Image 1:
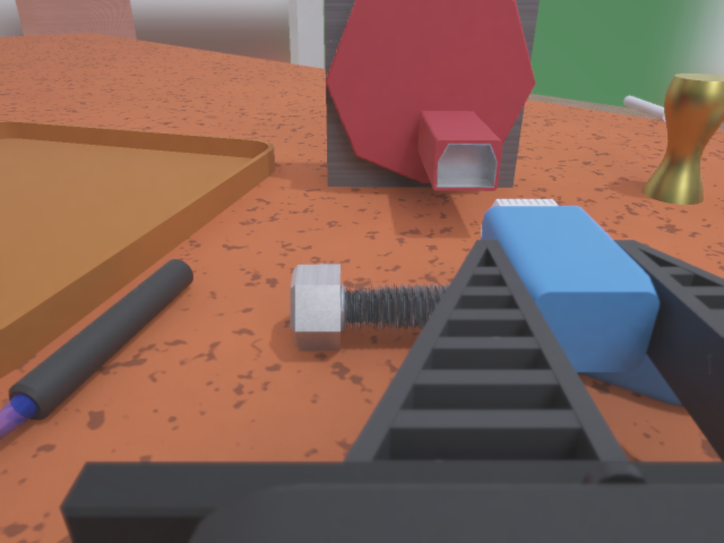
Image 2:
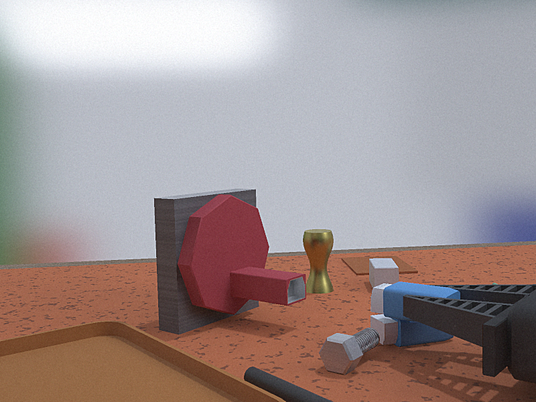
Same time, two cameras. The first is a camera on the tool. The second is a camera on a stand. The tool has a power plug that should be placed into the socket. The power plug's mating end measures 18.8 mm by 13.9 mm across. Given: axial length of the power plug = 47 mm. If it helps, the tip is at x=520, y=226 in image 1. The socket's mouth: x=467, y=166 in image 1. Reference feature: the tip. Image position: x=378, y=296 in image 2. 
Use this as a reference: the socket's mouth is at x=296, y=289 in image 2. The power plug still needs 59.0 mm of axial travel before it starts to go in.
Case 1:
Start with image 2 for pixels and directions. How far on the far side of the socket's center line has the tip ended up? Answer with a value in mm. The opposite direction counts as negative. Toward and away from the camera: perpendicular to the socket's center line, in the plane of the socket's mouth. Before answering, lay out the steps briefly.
Image 2: tip at x=378, y=296, socket at x=296, y=289
Image 1: tip at x=520, y=226, socket at x=467, y=166
Let g be the gap along the axis, d the offset away from image 2's camera, and s the offset downward in image 2
s ≈ -3.0 mm
In image 2 it looks 49.1 mm out along the axis: 0.83 g + 0.56 d = 49.1
In image 1 it looks 2.7 mm across the axis (right is positive): 0.61 d - 0.79 s = 2.7
Solving: g = 58.8 mm, d = 0.5 mm
Answer: +0.5

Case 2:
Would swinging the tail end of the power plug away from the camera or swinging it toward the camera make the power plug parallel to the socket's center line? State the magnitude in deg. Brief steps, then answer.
If it were straight, the power plug would be seen about 63° from end-on
It's seen about 61° from end-on
Its tail end leans 63 - 61 = 2° toward the camera, so its tip points away from the camera
Answer: 2 degrees away

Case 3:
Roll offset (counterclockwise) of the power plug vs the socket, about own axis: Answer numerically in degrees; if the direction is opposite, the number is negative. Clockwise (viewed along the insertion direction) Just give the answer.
+1

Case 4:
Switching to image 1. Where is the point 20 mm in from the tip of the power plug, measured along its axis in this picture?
x=544, y=262

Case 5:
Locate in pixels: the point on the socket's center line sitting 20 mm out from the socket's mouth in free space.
x=479, y=185

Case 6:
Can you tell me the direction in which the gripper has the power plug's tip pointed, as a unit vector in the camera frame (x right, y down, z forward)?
[0.00, -0.46, 0.89]

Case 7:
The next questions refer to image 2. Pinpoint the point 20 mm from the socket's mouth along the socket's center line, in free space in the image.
x=322, y=293

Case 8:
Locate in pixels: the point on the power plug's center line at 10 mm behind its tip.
x=393, y=299

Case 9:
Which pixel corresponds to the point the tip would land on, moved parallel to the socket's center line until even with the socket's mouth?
x=297, y=285

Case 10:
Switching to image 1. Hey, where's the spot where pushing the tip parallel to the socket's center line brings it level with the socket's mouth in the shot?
x=472, y=158
